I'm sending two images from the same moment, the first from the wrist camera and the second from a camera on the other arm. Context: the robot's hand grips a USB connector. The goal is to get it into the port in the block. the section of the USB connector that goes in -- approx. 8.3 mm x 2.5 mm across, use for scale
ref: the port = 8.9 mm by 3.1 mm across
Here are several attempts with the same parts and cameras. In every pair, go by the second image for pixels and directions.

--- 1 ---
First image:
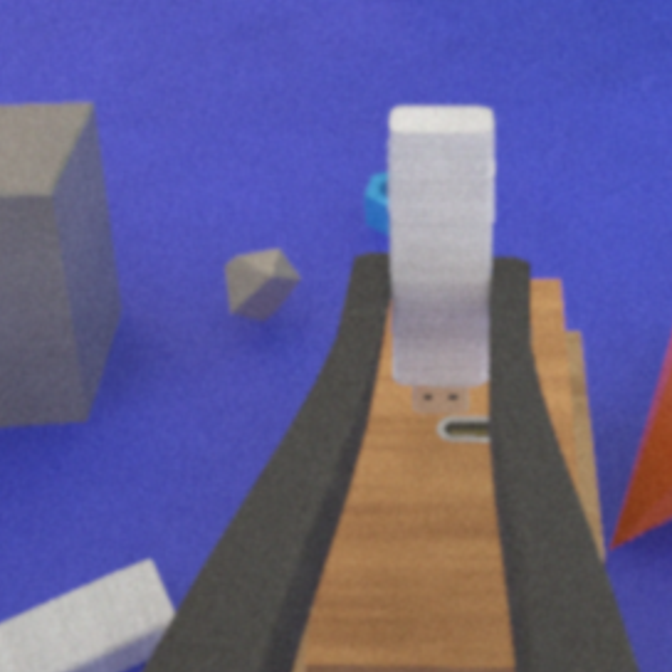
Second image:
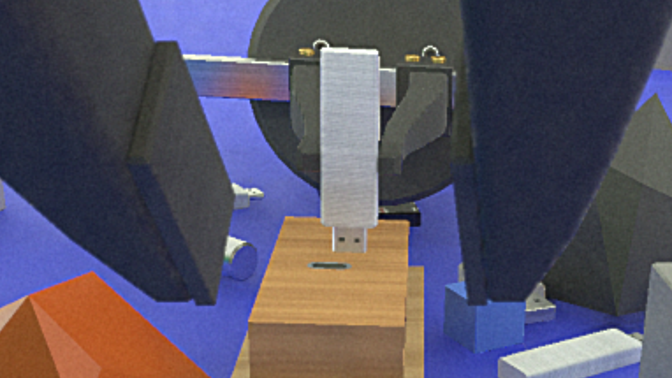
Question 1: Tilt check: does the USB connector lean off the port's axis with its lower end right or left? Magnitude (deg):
0 deg

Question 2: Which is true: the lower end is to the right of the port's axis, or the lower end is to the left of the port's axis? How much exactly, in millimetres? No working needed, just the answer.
4.9 mm right

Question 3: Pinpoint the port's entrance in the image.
(329, 265)

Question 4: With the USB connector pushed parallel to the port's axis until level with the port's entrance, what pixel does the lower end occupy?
(349, 266)

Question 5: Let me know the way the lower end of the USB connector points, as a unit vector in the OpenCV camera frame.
[-0.07, 0.92, 0.39]

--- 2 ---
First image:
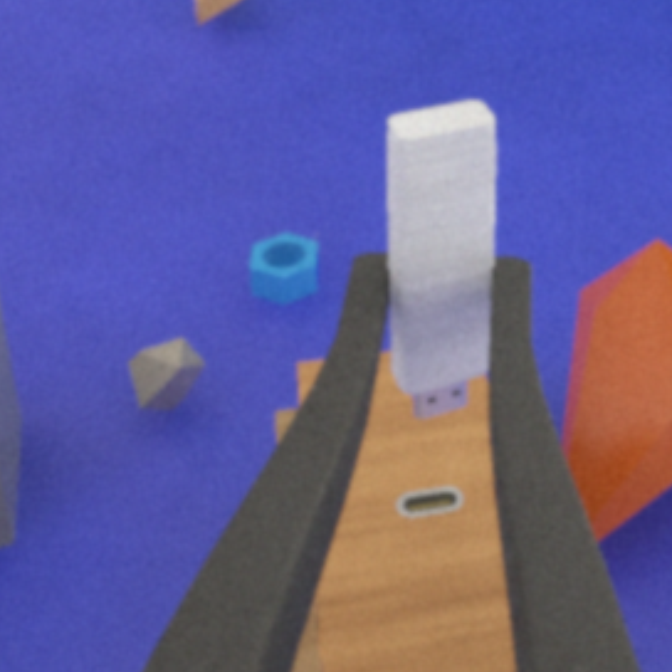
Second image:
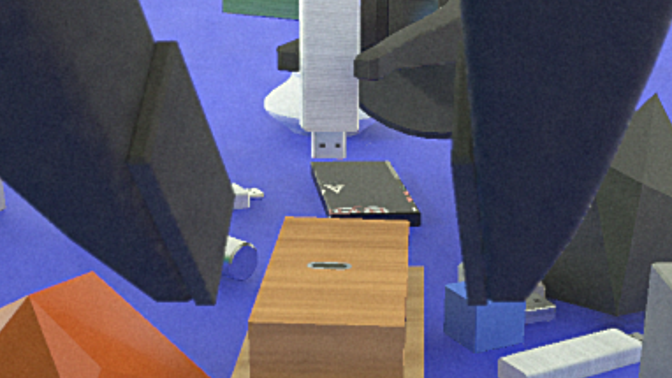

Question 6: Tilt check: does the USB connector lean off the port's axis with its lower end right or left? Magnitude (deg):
1 deg left

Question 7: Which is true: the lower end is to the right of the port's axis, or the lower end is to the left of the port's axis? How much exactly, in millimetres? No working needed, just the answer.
0.1 mm right

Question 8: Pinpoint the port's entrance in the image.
(329, 265)

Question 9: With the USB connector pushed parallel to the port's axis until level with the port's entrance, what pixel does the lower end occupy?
(329, 256)

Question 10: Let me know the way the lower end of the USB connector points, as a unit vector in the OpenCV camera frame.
[-0.08, 0.92, 0.40]

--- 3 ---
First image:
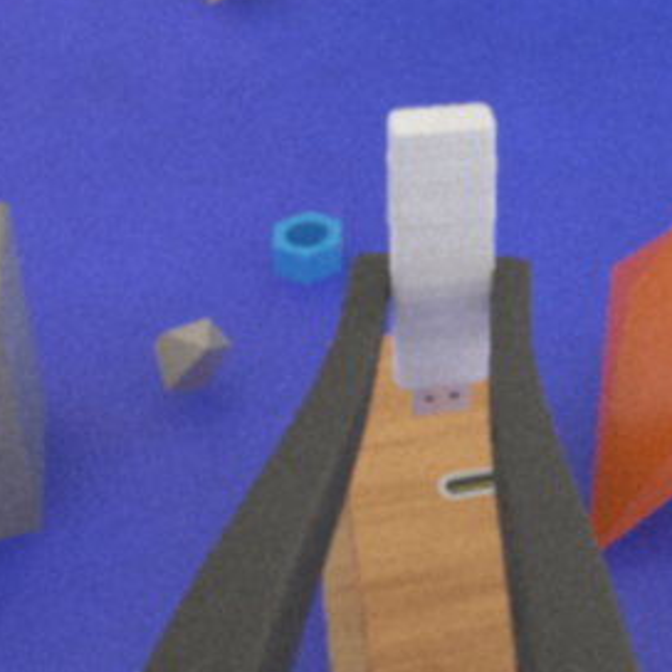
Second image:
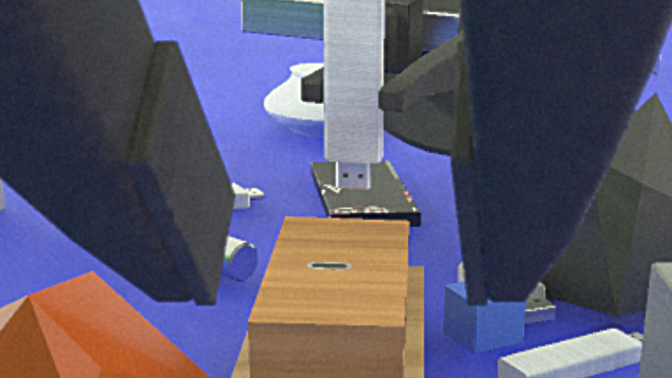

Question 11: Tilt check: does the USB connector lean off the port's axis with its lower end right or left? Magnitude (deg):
0 deg

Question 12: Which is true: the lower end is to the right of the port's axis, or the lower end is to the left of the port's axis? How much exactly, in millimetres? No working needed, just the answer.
5.8 mm right

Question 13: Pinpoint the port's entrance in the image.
(329, 265)

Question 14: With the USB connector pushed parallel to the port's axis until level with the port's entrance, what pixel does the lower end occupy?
(353, 262)

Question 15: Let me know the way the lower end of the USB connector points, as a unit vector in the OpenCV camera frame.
[-0.07, 0.91, 0.41]
